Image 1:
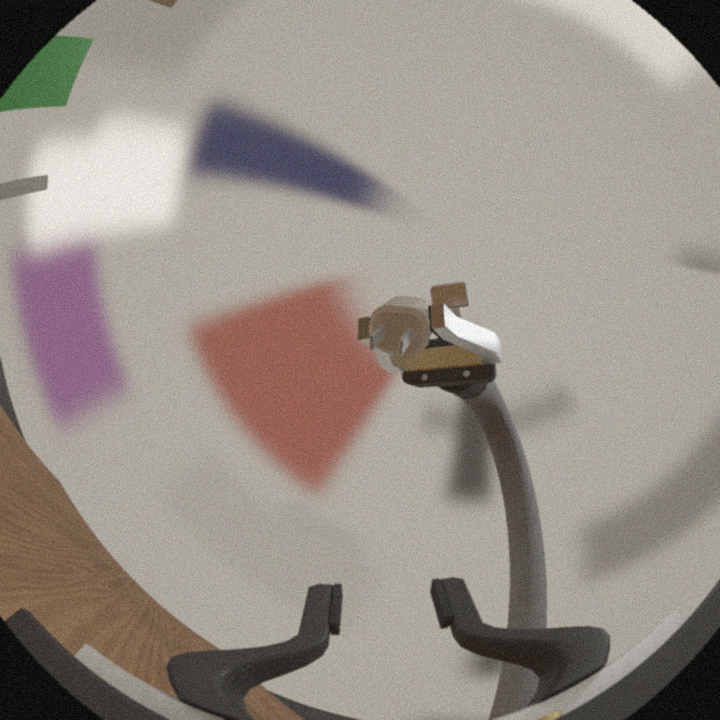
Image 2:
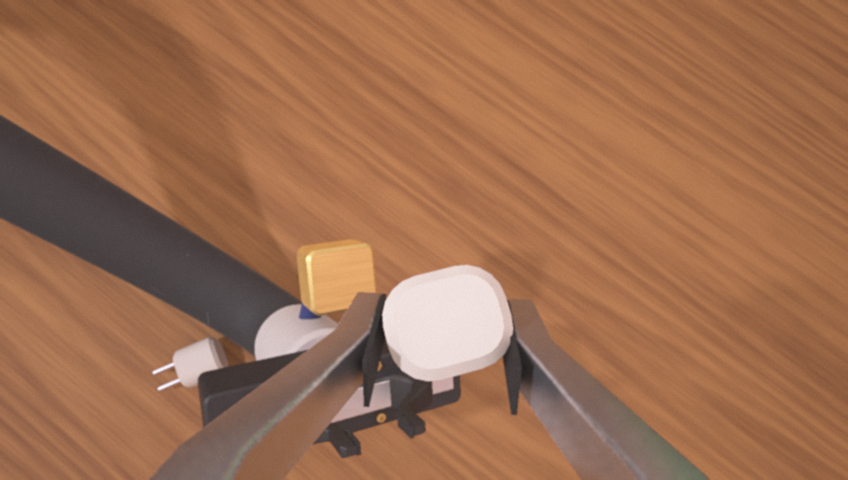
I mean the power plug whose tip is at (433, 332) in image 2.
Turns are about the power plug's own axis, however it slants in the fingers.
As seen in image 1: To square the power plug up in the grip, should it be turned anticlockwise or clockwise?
anticlockwise

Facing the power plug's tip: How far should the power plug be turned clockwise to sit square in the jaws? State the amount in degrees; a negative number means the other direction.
-18

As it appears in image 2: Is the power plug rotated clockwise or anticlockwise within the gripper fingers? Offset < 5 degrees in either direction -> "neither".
anticlockwise
